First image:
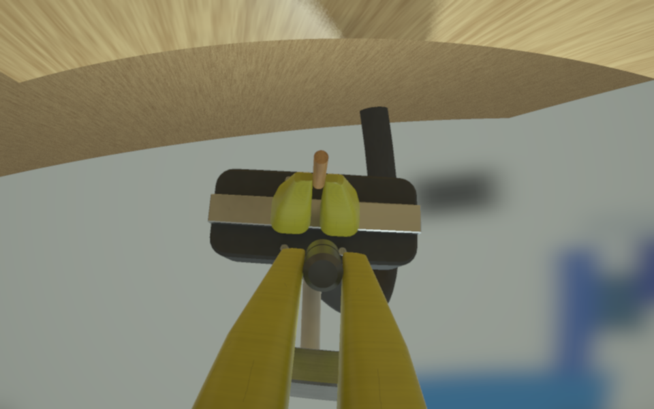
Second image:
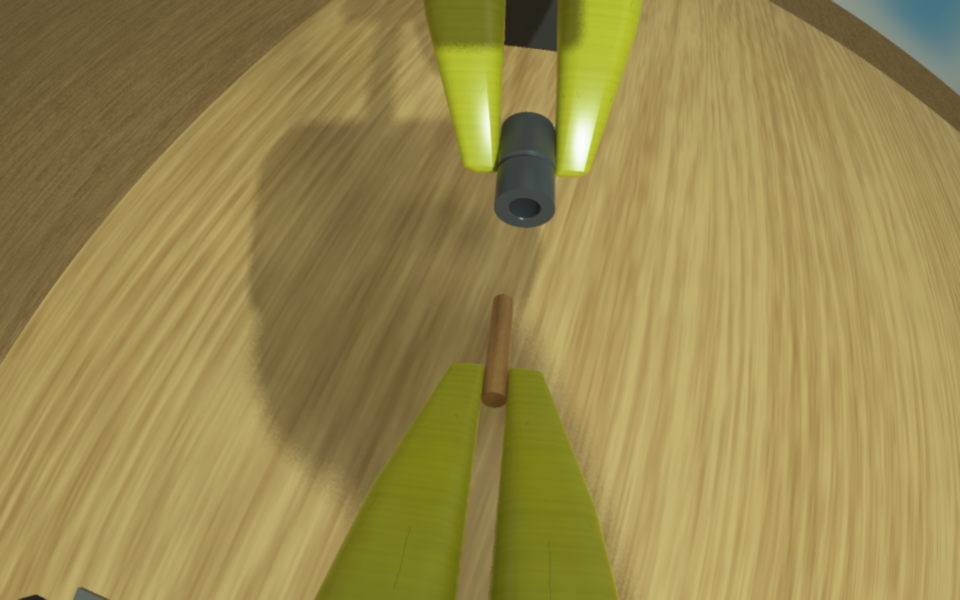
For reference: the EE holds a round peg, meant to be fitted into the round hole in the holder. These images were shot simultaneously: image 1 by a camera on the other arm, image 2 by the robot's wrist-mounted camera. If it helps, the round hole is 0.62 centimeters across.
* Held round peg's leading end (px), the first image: (321, 157)
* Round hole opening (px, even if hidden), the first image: (322, 255)
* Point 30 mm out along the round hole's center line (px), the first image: (322, 240)
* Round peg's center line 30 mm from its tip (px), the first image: (318, 182)
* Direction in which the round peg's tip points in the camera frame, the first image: [0.05, -0.24, -0.97]
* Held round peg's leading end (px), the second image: (503, 302)
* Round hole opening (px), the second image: (524, 209)
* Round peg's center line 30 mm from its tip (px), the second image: (493, 398)
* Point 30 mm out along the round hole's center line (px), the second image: (516, 350)
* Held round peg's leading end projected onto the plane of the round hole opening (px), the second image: (503, 297)
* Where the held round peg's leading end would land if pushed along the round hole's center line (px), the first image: (321, 156)
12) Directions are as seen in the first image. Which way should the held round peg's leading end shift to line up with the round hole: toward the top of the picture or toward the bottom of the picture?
Down
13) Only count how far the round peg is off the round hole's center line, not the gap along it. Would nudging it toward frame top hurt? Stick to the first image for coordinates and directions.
Yes
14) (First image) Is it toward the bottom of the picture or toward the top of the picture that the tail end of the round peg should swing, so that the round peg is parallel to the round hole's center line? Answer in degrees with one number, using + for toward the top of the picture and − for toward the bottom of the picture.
19
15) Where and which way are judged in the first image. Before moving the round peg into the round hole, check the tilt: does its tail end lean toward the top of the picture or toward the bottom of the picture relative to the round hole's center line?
Down
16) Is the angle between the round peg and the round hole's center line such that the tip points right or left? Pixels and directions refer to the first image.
Right
